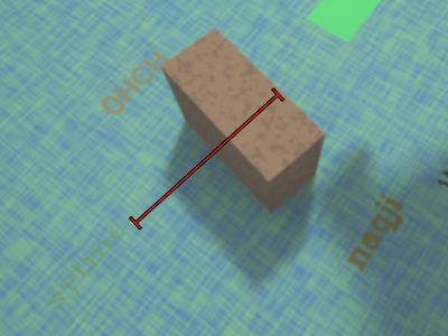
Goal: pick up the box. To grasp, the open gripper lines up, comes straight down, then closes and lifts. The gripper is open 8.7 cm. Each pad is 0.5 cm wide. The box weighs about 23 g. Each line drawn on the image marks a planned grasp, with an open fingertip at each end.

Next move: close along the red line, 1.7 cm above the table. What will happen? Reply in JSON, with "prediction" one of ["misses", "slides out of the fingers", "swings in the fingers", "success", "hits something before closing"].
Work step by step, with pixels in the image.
Open fingertips: (135, 223) and (277, 94)
Way in: clear.
The fingers overlap it by 3.1 cm from their tips.
Width at the pads: 2.8 cm
Once gripped, the pads press on it head-on.
Weight: about 23 g
Center of mass: (244, 125), 0.3 cm horizontally from the middle of where it's gripped
The pads can hold that.
Answer: {"prediction": "success"}
